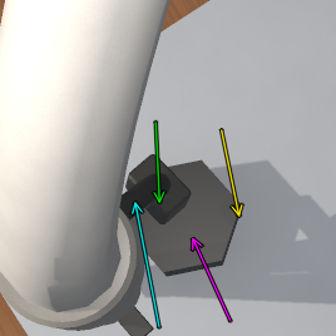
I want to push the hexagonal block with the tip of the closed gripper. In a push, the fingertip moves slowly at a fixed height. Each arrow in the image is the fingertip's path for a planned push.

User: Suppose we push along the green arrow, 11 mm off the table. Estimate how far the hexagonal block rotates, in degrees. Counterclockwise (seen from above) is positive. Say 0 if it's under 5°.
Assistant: 21
